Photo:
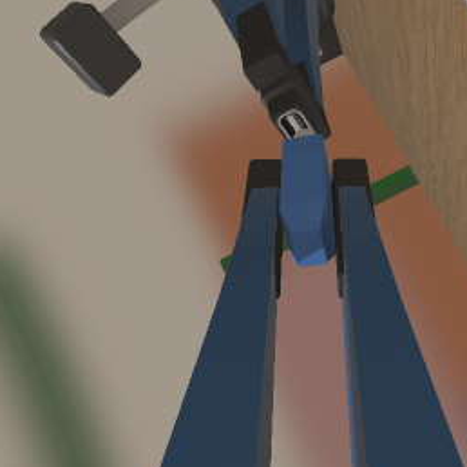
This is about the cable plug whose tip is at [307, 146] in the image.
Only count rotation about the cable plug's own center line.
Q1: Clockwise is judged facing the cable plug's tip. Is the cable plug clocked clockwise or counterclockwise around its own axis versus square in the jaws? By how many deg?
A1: Clockwise, 10°
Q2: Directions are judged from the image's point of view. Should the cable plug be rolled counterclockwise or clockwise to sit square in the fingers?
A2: Clockwise
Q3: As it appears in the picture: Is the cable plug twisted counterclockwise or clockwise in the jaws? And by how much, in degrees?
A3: Counterclockwise, 10°
